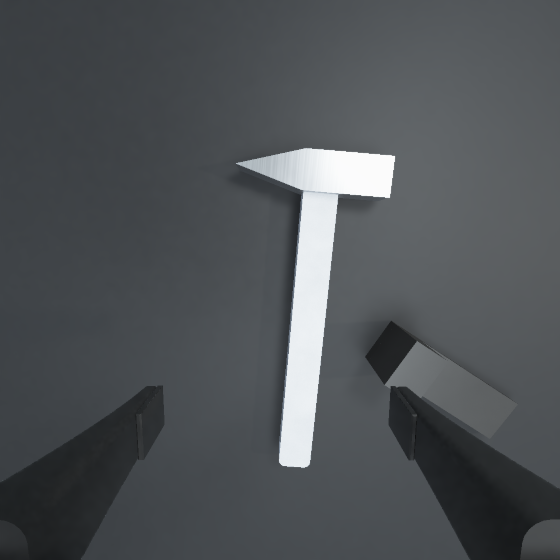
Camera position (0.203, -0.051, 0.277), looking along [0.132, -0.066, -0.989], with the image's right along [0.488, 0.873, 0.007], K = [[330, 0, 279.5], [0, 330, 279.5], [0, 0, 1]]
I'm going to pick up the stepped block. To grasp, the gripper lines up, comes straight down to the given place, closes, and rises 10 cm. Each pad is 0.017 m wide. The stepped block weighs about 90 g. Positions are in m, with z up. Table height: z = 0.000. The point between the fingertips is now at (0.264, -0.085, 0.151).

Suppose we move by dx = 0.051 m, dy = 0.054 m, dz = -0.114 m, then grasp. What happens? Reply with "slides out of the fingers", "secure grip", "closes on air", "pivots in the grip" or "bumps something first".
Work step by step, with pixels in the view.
Open fingertips: (312, 348) and (432, 348)
Their height above the table: 0.036 m
Way in: a finger hits the stepped block at (444, 358).
Answer: bumps something first

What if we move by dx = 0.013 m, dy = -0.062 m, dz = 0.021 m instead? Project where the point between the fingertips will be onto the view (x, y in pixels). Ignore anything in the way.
(145, 541)

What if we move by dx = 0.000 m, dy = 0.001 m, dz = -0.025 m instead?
(278, 377)

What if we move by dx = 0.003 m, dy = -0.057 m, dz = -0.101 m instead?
(211, 371)

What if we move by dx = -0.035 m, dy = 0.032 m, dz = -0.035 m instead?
(299, 280)

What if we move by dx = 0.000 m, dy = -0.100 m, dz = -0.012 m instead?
(90, 489)

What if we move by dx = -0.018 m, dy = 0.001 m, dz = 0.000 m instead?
(257, 367)

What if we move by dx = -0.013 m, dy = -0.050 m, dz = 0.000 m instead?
(155, 434)
